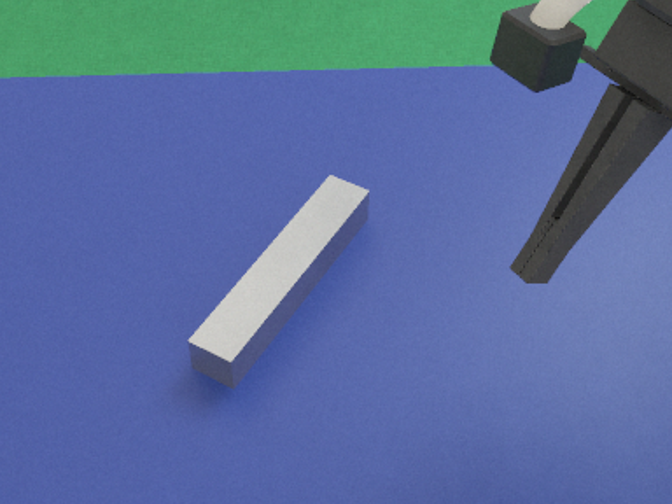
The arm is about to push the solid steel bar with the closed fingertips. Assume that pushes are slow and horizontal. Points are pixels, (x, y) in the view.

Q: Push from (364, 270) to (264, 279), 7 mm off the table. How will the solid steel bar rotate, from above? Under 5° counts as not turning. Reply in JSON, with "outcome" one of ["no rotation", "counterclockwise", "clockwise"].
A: {"outcome": "counterclockwise"}
